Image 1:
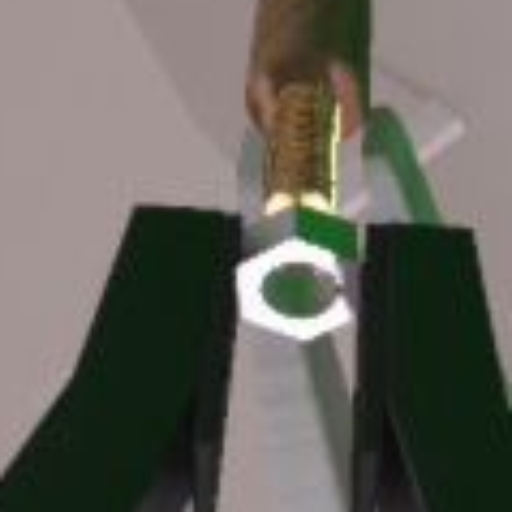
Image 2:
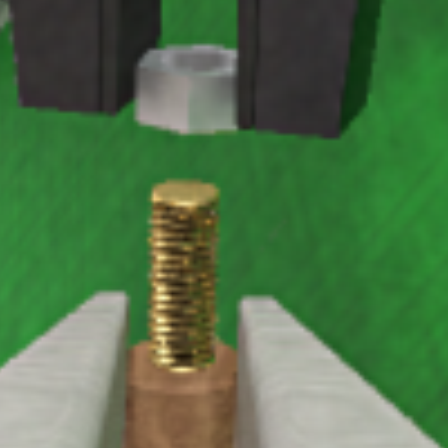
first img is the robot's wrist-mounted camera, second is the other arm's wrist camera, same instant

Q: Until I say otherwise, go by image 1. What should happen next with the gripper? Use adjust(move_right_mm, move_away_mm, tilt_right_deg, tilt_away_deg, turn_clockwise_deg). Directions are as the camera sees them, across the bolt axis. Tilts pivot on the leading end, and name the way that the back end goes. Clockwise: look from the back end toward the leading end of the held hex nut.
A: adjust(-0.6, 1.4, 0, 0, 0)
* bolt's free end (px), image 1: (298, 213)
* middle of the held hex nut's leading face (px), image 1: (302, 248)
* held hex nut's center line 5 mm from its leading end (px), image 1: (299, 289)
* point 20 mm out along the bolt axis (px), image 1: (285, 380)
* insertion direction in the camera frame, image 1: [-0.02, -0.64, 0.77]
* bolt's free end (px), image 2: (185, 190)
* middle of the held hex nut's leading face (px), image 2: (198, 118)
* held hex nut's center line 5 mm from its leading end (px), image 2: (199, 61)
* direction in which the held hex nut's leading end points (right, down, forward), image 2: [-0.04, 0.96, 0.27]
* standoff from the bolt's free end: 6.1 mm
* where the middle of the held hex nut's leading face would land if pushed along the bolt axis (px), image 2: (196, 186)
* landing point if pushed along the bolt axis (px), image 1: (306, 201)
